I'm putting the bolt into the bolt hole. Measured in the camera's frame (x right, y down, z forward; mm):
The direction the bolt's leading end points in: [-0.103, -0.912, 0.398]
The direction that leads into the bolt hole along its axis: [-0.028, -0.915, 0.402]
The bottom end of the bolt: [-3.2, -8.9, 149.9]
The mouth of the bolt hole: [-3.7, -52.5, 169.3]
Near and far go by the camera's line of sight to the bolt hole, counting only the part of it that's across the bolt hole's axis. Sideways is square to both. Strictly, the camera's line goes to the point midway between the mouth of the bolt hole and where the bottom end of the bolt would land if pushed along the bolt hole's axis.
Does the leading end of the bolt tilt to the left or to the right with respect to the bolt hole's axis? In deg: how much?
Left, 4°

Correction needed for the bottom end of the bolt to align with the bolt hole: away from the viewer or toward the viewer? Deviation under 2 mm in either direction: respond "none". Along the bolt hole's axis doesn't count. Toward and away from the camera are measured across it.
none

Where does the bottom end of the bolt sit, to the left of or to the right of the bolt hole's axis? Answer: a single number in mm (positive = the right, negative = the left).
-1
